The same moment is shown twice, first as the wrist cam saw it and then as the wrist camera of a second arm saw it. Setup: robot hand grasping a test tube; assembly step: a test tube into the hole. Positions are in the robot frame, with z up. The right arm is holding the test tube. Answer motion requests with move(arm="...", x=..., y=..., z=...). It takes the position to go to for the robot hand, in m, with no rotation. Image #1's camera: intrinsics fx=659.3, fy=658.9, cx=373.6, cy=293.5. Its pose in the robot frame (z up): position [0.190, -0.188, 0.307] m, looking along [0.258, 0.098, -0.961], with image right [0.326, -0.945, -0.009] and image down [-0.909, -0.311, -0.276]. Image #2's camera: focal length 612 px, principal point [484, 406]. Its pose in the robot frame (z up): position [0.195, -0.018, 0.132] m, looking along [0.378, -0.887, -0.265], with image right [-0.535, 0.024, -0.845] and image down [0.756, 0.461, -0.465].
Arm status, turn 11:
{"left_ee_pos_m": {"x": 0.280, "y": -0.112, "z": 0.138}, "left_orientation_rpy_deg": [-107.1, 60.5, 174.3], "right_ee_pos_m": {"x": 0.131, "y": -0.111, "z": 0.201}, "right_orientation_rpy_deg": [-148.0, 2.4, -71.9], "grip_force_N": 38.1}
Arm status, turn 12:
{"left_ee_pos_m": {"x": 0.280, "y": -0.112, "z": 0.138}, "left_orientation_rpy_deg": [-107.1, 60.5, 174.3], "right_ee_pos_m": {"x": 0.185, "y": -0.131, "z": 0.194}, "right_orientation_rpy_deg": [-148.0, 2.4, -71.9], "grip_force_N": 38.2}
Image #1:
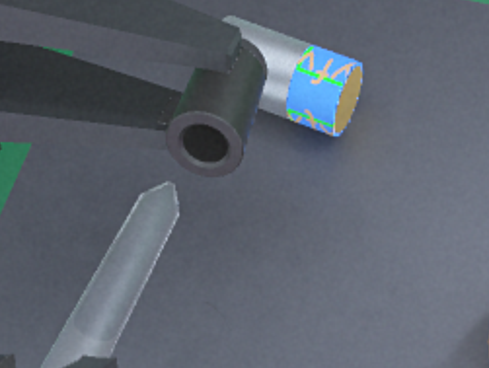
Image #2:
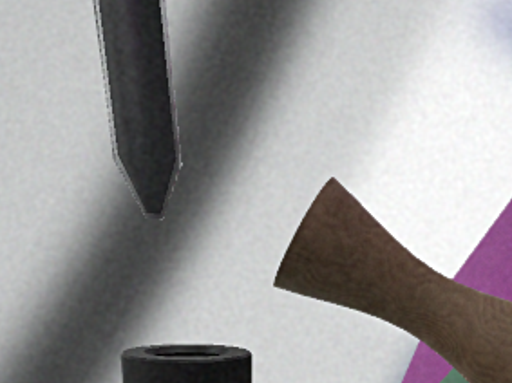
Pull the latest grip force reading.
38.2 N
